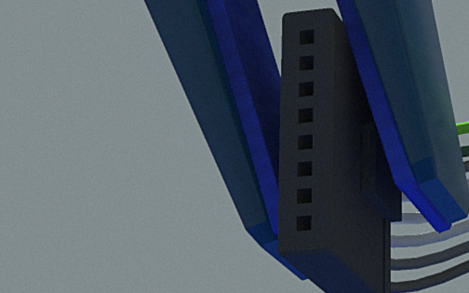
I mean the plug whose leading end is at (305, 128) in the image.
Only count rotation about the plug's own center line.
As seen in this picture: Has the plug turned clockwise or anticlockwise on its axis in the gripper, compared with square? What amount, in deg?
17° clockwise

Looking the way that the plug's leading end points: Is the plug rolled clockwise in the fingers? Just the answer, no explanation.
no

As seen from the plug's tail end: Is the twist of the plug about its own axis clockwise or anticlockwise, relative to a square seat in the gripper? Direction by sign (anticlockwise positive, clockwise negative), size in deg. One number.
17
